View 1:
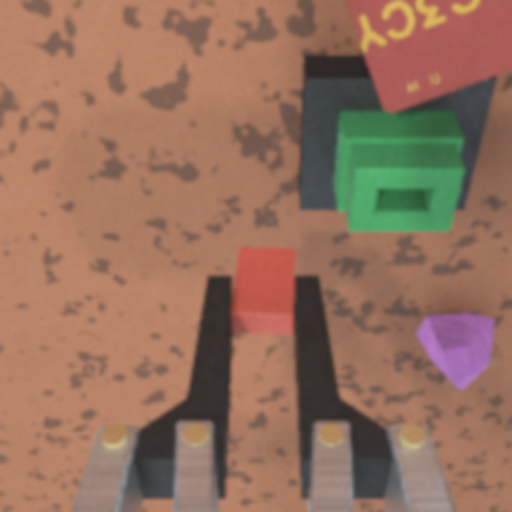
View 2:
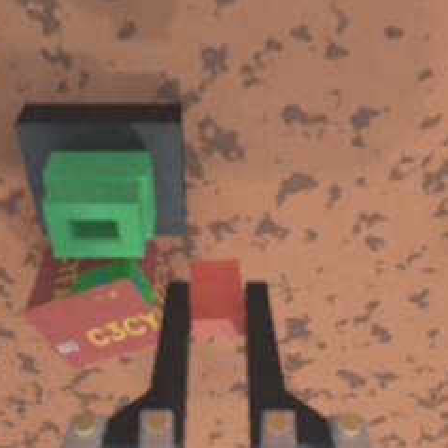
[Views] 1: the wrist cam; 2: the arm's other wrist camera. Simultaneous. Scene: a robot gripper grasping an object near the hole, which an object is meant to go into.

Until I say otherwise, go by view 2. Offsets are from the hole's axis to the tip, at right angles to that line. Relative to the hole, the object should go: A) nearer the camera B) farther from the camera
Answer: B
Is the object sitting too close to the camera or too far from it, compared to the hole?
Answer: Too close
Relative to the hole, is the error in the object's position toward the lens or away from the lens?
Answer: Toward the lens
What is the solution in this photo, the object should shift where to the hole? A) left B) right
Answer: A
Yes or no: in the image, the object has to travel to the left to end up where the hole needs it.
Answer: Yes
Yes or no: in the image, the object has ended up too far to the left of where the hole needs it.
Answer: No
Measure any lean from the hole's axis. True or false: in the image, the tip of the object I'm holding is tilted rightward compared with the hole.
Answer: False
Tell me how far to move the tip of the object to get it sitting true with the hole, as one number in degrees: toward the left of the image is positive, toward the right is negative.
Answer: -3.0°
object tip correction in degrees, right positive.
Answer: 3.0
